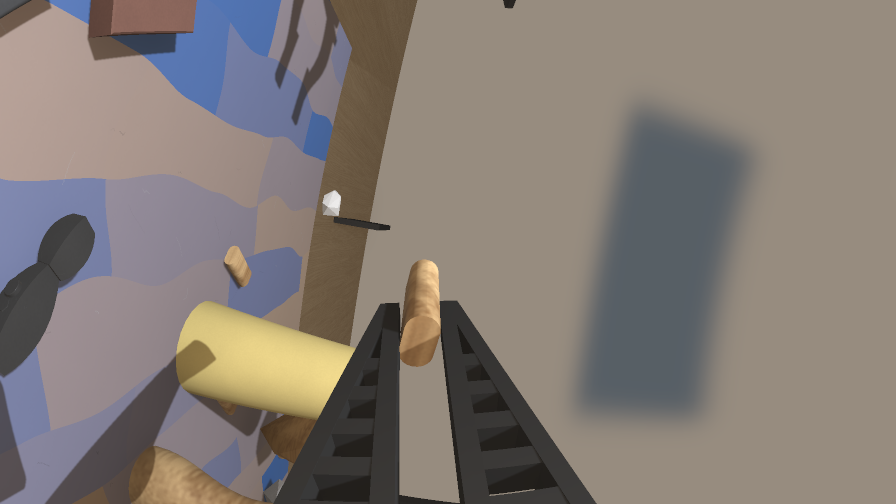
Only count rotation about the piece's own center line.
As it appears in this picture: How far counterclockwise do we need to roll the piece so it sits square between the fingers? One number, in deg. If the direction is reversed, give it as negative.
16
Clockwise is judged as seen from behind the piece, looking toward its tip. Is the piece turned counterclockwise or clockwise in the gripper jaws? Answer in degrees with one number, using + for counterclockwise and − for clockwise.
-16
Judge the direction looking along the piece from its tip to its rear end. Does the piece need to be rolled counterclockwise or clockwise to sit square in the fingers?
clockwise
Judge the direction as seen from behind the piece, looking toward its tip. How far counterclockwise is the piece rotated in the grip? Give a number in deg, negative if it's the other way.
-16
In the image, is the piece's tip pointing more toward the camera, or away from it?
away
